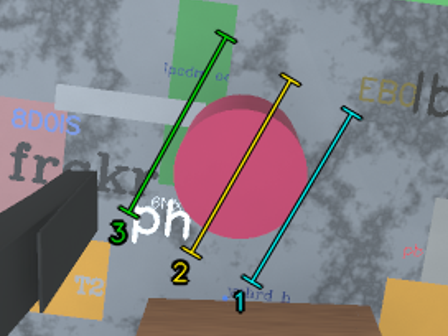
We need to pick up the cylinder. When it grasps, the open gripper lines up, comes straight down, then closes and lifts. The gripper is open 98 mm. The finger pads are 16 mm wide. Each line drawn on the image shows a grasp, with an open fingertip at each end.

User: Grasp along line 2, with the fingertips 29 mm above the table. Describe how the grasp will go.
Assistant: It's held firmly, and lifts cleanly.
